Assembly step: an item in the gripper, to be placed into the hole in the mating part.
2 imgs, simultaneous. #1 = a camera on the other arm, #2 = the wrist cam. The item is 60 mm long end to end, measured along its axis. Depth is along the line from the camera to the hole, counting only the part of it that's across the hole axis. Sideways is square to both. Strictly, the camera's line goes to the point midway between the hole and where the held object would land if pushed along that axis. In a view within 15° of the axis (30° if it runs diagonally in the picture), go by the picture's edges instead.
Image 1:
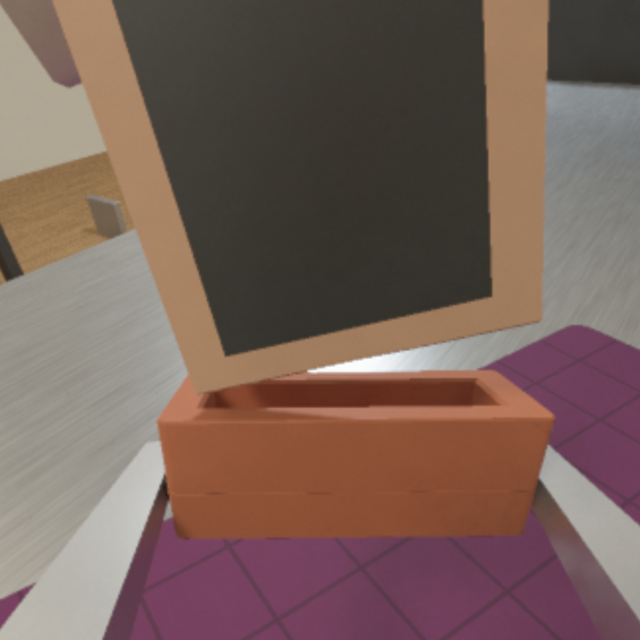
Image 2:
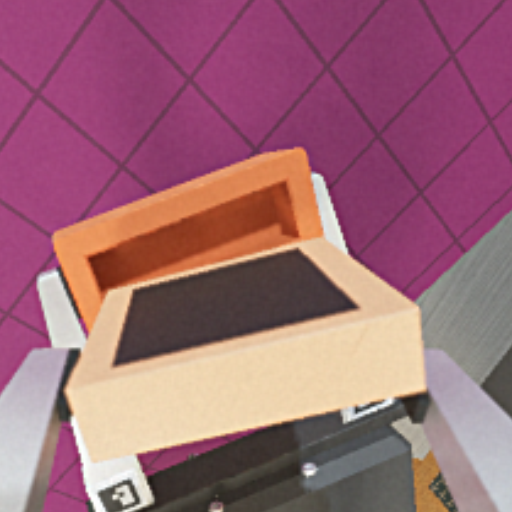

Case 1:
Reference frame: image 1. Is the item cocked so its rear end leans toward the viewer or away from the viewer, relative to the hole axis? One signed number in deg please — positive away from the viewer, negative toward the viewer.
-2

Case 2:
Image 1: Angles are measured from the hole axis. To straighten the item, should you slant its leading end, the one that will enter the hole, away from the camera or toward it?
toward
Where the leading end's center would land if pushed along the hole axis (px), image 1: (352, 410)
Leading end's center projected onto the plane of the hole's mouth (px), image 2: (207, 283)
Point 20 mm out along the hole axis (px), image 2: (219, 256)
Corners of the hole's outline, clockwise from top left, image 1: (213, 381), (476, 378), (504, 404), (200, 407)
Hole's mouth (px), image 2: (197, 247)

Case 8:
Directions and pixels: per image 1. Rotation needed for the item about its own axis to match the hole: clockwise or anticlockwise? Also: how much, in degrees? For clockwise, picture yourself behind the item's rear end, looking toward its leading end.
Anticlockwise, 4°
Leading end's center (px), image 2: (219, 290)

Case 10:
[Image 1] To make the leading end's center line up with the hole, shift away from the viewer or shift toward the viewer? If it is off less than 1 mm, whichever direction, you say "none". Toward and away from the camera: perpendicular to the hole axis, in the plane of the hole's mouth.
Away

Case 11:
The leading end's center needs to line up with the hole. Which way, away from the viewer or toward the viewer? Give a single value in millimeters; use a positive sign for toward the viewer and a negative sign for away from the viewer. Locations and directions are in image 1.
-9.4

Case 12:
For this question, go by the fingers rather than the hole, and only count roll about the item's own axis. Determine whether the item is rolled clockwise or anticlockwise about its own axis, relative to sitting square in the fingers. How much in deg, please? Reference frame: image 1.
Anticlockwise, 14°
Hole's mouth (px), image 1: (348, 392)
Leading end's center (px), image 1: (356, 349)
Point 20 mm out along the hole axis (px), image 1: (353, 279)
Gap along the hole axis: 10.4 mm

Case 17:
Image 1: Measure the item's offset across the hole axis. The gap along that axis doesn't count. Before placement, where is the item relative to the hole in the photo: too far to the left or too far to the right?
It's too far to the right.
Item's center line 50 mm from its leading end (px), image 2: (239, 367)
